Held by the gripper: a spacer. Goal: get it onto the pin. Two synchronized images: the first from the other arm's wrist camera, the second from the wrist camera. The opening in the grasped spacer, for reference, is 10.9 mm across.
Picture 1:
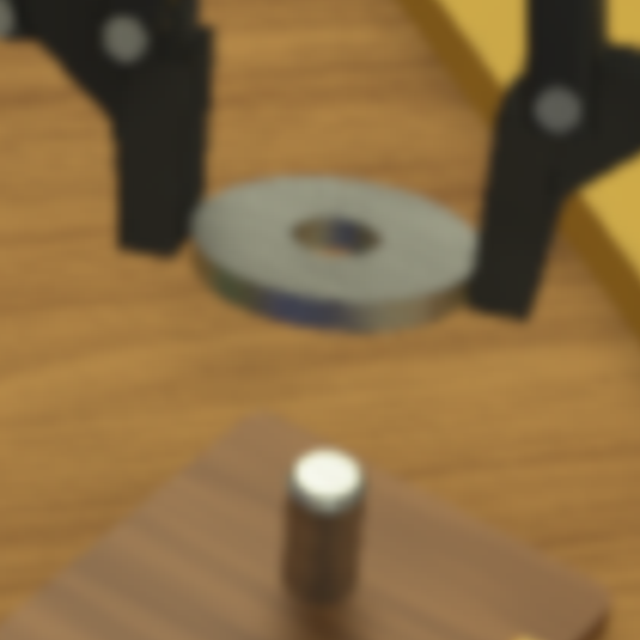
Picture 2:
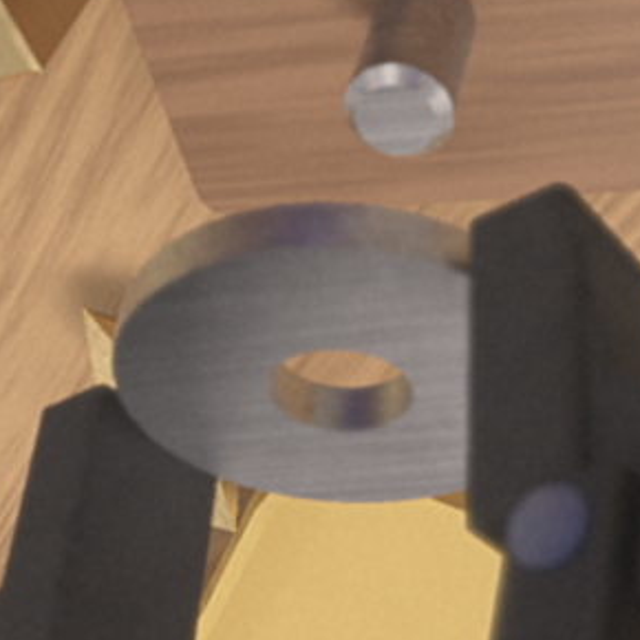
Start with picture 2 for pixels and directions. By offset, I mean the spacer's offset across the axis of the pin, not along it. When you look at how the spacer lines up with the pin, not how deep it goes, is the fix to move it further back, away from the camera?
Yes
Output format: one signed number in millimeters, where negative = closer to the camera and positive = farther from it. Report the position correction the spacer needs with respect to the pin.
0.7
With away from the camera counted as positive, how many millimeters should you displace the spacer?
0.7 mm
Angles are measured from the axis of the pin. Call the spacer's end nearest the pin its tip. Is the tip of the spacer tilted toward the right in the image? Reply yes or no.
no
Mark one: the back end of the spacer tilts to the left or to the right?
right
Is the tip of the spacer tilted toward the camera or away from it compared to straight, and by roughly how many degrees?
Toward the camera, 8.1°
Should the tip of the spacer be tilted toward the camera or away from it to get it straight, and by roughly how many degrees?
Away from the camera, 8.1°
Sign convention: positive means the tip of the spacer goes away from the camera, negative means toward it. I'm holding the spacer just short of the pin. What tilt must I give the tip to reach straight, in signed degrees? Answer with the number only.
8.1
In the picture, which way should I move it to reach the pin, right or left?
left
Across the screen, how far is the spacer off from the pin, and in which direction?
1.2 mm to the right
